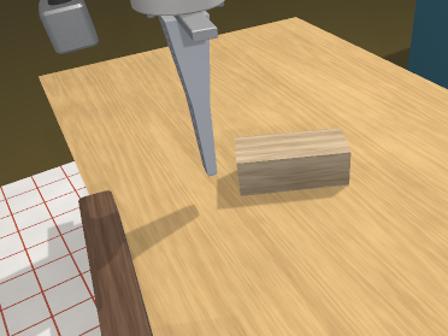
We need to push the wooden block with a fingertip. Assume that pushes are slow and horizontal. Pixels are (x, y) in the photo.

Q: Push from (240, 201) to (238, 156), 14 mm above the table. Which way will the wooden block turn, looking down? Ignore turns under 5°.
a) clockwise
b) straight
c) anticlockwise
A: a
